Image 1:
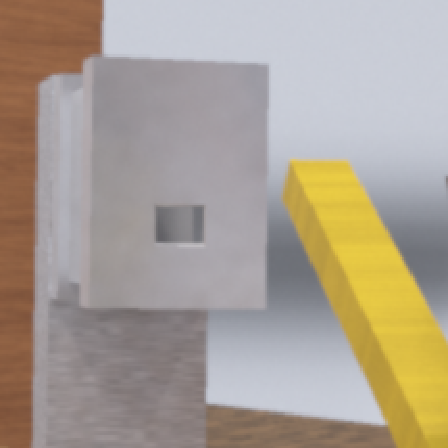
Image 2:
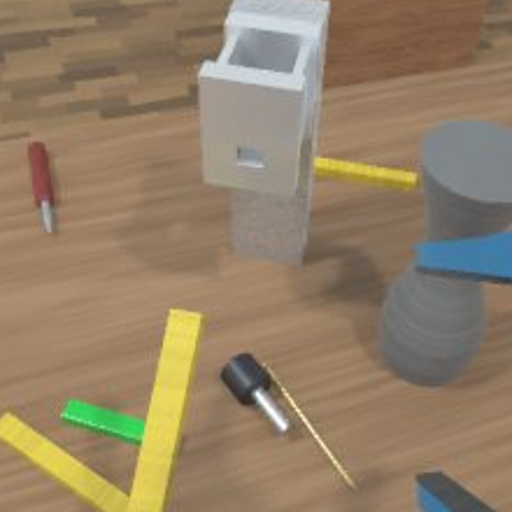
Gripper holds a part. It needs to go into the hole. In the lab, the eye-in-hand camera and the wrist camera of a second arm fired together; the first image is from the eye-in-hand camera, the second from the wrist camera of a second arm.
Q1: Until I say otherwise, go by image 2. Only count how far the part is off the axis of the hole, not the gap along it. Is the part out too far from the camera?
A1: No

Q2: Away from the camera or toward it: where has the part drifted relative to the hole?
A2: Toward it

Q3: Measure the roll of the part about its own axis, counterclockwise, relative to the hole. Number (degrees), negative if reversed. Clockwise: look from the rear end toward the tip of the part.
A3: 1

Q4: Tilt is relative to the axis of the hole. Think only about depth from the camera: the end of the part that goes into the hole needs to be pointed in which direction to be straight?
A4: Away from the camera

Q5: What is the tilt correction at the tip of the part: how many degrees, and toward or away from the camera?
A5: 33° away from the camera
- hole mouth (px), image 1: (180, 224)
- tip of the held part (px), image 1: (314, 179)
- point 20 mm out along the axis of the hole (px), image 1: (212, 224)
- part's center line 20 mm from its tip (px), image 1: (361, 270)
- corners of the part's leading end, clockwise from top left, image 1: (289, 159), (348, 160), (339, 198), (281, 198)
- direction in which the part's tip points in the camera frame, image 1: [-0.22, -0.55, 0.80]
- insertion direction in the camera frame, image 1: [-0.27, 0.00, 0.96]
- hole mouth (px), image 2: (249, 157)
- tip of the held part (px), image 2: (188, 312)
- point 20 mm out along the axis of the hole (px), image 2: (234, 198)
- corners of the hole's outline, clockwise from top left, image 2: (236, 147), (262, 151), (262, 167), (236, 163)
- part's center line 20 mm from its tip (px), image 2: (171, 394)
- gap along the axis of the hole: 68 mm
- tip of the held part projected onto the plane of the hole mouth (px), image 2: (249, 144)
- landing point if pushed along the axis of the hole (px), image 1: (182, 192)

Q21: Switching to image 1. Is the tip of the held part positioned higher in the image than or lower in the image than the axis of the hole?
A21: higher

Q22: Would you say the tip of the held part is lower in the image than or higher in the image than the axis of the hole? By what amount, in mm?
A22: 5 mm higher
